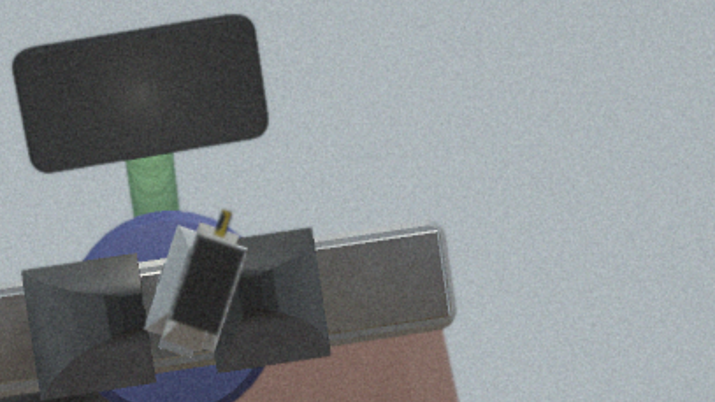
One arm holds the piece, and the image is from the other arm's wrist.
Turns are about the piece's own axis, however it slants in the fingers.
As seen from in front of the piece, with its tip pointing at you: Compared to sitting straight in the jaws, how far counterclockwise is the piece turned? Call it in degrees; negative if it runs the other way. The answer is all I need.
-26.7
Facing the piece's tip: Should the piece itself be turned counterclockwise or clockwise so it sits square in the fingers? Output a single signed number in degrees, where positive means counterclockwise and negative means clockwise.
26.7
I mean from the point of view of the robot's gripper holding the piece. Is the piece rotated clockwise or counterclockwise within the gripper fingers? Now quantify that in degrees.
counterclockwise, 26.7°
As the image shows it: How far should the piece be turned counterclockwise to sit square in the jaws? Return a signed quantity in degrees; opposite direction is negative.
26.7
